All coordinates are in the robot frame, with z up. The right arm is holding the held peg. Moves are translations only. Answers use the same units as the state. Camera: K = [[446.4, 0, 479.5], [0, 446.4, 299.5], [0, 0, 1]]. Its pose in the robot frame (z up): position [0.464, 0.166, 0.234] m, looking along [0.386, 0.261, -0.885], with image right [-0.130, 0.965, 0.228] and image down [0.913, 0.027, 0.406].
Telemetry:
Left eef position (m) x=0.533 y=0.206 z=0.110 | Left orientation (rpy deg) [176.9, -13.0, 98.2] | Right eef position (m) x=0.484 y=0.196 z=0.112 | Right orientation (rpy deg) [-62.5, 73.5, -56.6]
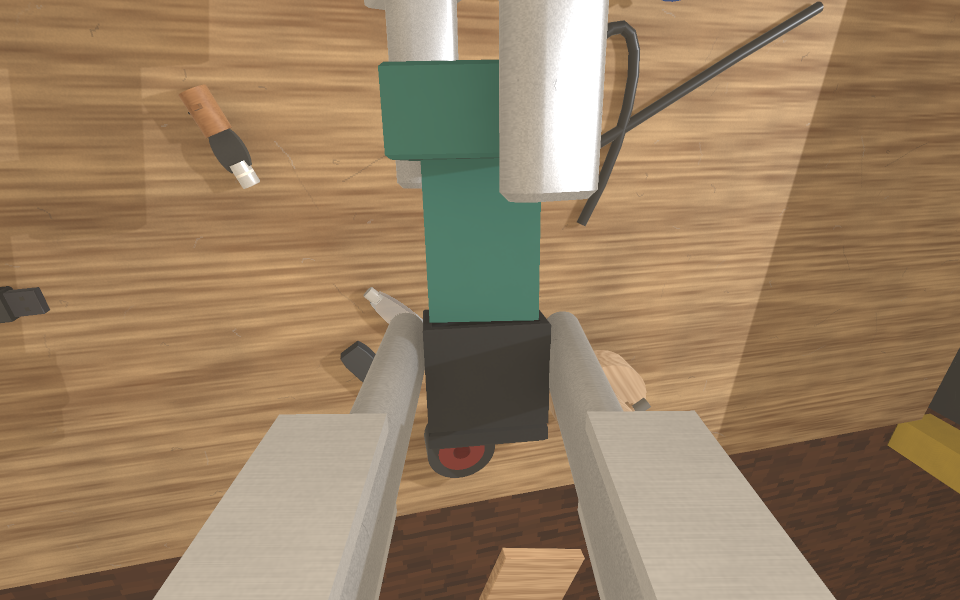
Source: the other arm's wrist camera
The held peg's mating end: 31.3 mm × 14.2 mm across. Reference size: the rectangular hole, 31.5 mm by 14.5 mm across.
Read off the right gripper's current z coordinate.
0.112
